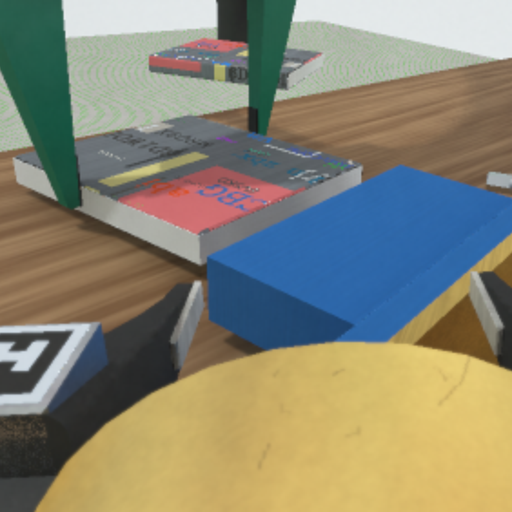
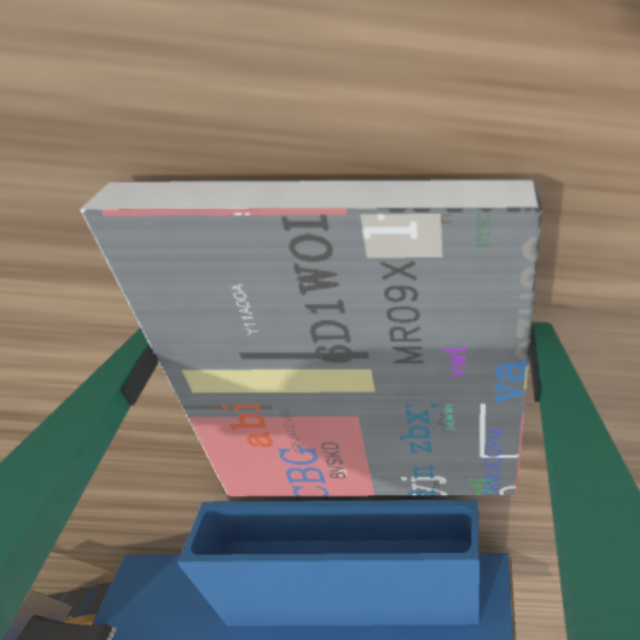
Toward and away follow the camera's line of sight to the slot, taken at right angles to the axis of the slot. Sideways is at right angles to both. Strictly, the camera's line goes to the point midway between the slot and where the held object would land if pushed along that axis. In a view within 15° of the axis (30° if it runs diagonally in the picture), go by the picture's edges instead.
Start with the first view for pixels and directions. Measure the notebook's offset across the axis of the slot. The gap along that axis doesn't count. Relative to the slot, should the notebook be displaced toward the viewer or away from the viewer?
Toward the viewer
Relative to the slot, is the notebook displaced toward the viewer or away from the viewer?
Away from the viewer
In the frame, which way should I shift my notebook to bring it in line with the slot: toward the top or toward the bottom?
bottom
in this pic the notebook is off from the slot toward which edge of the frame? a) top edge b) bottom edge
a
